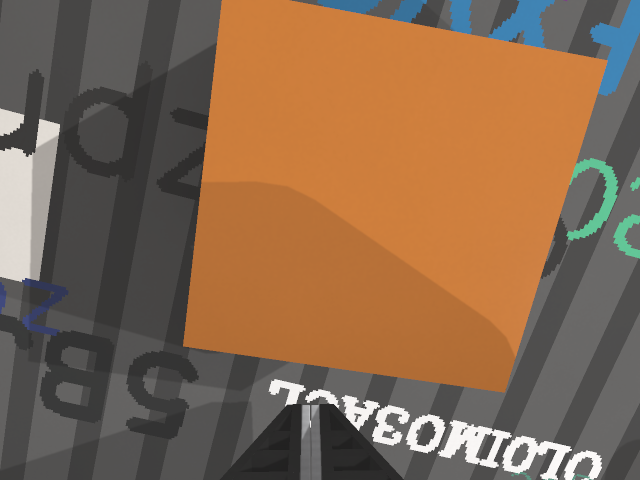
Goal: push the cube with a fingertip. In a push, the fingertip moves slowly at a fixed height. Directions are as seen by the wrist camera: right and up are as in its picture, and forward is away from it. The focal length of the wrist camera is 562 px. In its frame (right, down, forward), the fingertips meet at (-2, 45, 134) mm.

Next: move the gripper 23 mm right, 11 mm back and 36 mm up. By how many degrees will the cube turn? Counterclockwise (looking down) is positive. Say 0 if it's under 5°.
14
